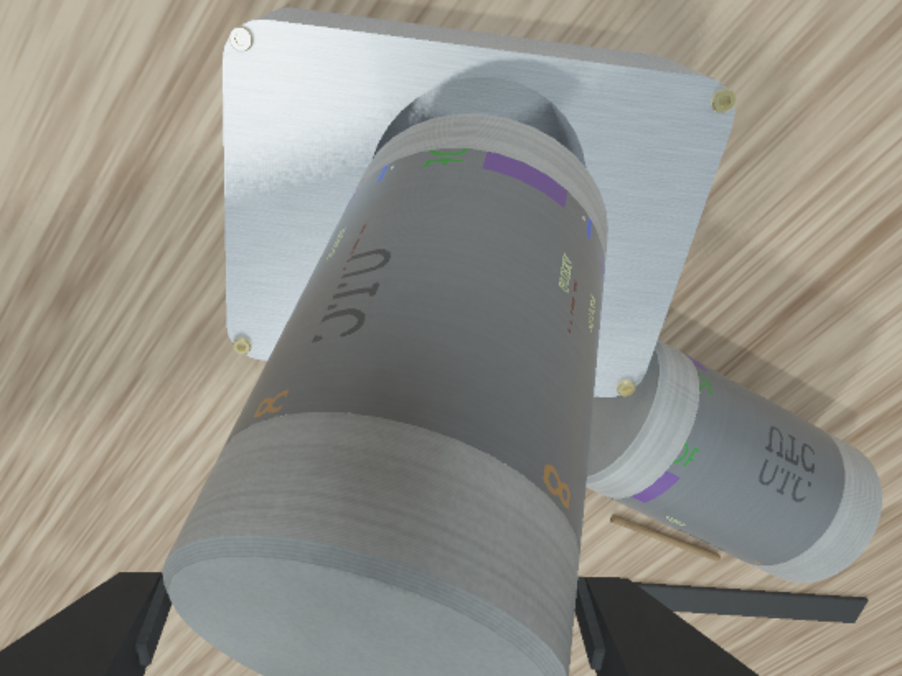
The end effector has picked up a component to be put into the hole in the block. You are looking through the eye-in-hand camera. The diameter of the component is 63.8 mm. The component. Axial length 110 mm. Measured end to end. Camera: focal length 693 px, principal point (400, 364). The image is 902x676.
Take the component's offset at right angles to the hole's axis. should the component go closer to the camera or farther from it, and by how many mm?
farther from the camera, 4.4 mm
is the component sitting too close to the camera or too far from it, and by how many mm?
too close to the camera, 4.4 mm
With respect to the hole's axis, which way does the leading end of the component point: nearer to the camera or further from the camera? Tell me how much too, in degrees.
nearer, 13.1°
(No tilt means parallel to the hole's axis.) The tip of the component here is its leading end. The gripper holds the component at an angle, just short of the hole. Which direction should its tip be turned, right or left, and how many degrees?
Left, 17.3 degrees
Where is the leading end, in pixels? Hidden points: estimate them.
(478, 227)
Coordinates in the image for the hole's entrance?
(476, 193)
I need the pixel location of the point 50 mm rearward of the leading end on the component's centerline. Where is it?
(436, 370)
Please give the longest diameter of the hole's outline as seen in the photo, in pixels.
223 px
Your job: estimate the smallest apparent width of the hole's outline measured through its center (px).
211 px
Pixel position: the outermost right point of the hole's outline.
(585, 164)
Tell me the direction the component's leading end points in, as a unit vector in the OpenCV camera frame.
[0.25, -0.72, 0.64]
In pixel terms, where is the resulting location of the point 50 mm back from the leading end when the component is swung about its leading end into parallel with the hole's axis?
(498, 317)
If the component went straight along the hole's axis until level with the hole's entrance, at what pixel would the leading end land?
(468, 181)
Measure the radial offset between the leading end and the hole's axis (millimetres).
4.6 mm
